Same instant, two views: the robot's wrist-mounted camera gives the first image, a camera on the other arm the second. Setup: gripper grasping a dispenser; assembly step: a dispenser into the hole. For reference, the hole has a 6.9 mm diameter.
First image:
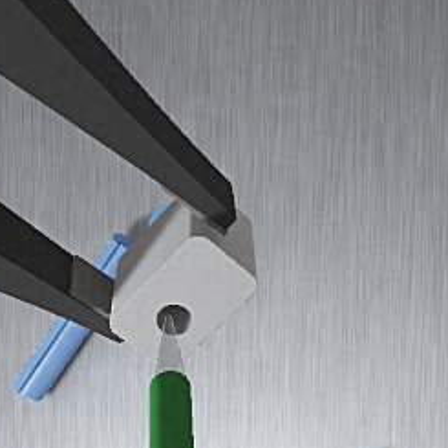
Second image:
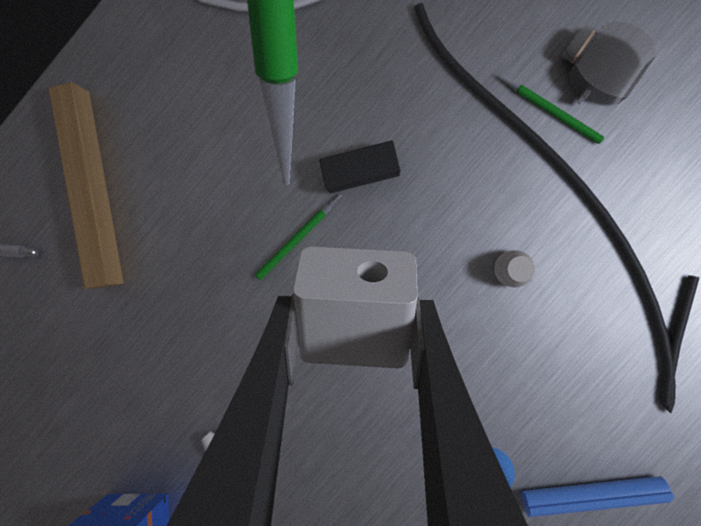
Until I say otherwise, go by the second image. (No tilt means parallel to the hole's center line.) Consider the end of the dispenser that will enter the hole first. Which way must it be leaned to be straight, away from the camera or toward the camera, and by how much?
Away from the camera, 2°

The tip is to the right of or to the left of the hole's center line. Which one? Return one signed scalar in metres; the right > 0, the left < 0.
-0.016

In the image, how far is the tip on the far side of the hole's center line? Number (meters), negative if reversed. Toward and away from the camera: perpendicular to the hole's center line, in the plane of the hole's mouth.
-0.012
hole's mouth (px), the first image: (174, 320)
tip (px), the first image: (168, 317)
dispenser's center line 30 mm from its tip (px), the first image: (171, 440)
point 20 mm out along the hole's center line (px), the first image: (172, 380)
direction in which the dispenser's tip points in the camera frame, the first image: [-0.02, -0.65, 0.76]
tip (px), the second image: (286, 183)
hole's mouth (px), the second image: (372, 271)
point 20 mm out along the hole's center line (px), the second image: (376, 198)
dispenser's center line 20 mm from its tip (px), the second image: (275, 59)
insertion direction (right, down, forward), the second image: [-0.01, 0.73, 0.68]
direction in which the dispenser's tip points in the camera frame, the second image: [-0.01, 0.76, 0.65]
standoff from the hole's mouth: 0.032 m
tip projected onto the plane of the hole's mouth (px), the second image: (298, 313)
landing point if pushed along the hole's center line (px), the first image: (172, 223)

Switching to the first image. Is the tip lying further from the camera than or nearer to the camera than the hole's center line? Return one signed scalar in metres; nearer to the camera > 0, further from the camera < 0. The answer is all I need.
0.020

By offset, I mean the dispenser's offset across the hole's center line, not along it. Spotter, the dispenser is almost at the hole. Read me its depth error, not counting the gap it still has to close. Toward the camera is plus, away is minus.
+20 mm
